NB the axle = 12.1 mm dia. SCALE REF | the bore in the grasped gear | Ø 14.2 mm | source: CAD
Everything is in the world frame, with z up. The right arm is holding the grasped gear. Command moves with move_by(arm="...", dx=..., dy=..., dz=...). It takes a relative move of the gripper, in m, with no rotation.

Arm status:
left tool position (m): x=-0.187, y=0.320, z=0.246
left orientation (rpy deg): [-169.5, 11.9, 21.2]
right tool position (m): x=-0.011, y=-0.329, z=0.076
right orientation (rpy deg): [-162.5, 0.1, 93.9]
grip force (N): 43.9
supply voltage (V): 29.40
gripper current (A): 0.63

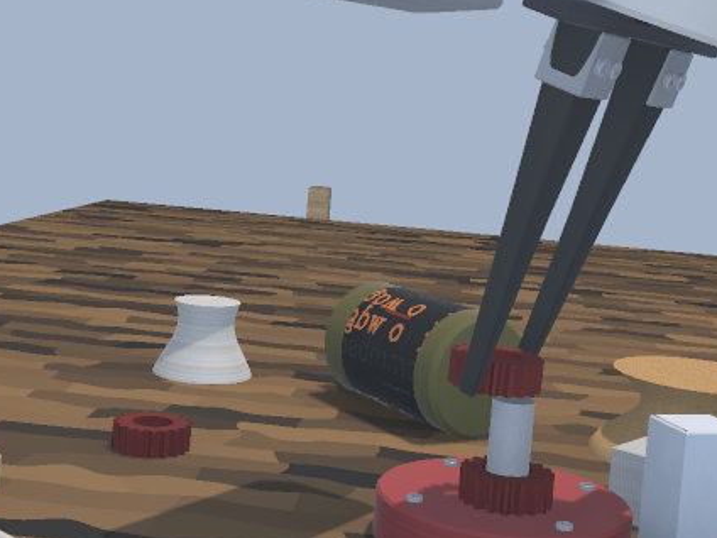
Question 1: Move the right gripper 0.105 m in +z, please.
move_by(arm="right", dx=0.000, dy=0.000, dz=0.105)
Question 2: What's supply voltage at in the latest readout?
29.40 V
